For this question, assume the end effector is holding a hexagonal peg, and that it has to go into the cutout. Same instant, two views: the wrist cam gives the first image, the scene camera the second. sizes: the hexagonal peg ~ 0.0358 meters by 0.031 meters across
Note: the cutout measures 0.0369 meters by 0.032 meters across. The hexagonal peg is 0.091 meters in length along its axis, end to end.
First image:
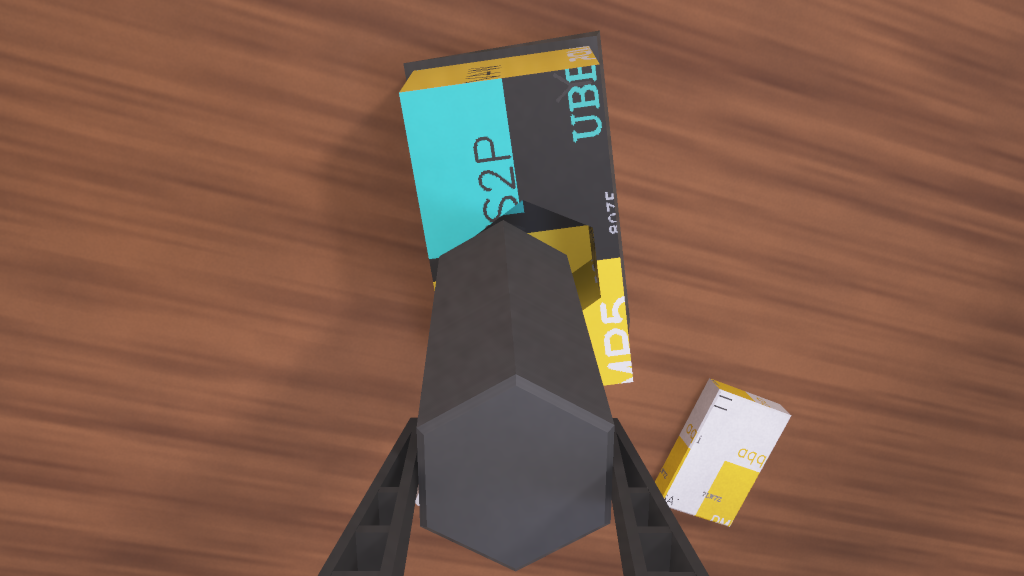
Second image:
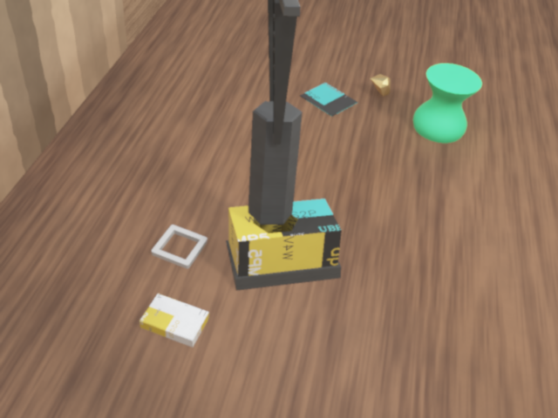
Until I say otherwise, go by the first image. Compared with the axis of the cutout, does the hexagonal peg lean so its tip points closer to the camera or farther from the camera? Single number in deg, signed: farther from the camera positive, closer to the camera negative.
1

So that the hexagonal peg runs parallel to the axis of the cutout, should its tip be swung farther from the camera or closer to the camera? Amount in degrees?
Closer, 1 degree

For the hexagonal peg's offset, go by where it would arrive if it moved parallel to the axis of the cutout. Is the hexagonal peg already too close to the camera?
No

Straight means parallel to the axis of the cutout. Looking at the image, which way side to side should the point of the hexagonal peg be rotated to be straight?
Right

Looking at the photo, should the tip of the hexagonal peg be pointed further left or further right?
It should be pointed further right.

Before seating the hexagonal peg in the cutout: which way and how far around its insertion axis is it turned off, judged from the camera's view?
clockwise 8°

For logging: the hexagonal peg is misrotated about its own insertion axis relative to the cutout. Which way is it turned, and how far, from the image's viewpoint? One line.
clockwise 8 degrees

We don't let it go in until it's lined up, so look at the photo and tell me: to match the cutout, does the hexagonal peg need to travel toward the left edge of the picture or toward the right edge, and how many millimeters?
Toward the right edge, 7.3 mm
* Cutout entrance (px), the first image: [532, 271]
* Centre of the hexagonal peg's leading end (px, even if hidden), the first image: [503, 288]
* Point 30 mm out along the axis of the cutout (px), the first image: [535, 318]
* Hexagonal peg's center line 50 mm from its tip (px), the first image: [508, 372]
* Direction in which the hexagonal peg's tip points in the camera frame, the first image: [-0.03, -0.33, 0.94]
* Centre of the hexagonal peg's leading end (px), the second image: [270, 213]
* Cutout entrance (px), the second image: [275, 220]
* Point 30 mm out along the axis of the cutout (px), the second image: [277, 188]
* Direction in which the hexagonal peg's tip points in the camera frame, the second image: [-0.07, 0.82, 0.58]
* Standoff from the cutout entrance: 1.8 mm
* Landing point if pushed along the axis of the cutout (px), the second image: [270, 215]
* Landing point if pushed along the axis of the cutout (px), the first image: [503, 286]
